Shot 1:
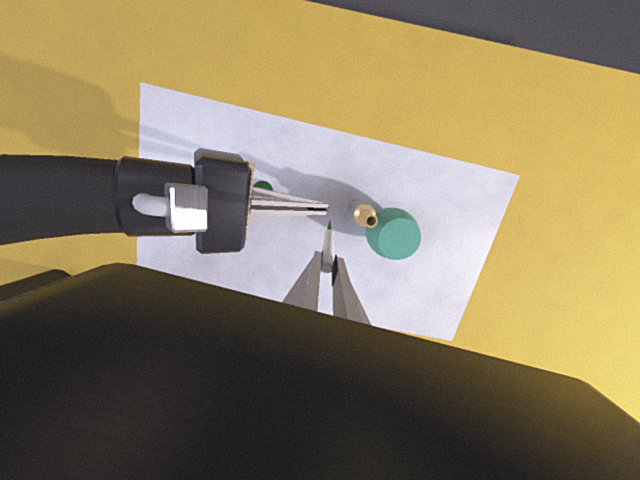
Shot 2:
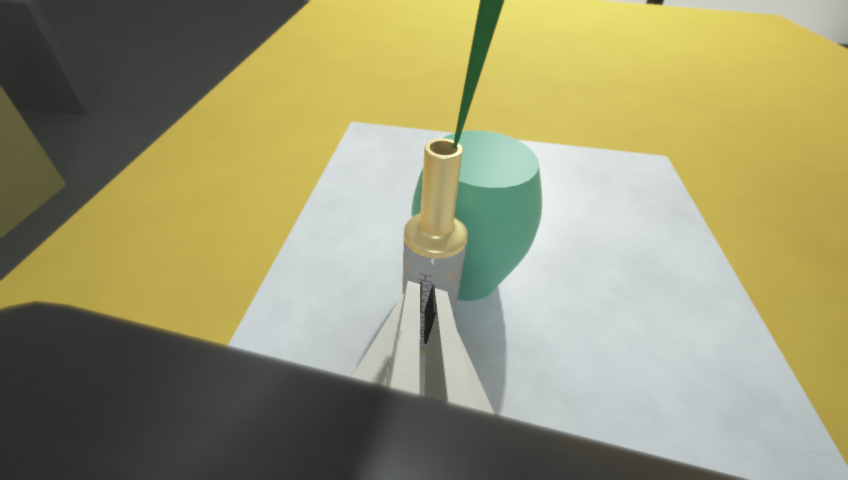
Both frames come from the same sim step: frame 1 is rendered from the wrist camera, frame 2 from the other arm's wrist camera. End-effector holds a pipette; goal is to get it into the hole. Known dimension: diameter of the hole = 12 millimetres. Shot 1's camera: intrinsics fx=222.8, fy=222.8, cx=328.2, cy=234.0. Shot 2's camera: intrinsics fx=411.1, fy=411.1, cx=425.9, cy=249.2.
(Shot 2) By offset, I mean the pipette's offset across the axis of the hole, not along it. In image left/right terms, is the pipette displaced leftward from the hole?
No
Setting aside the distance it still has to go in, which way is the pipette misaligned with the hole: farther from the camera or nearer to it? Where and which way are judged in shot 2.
Nearer
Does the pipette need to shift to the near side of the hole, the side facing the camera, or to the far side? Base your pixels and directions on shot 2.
far
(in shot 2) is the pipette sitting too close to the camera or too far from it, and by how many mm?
too close to the camera, 51.1 mm
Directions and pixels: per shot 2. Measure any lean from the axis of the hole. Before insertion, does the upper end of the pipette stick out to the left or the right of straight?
right
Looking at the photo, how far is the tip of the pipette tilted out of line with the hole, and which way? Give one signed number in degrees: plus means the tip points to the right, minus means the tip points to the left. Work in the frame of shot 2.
-7°
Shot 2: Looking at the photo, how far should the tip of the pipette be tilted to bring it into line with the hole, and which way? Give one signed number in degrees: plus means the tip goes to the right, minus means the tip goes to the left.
7°
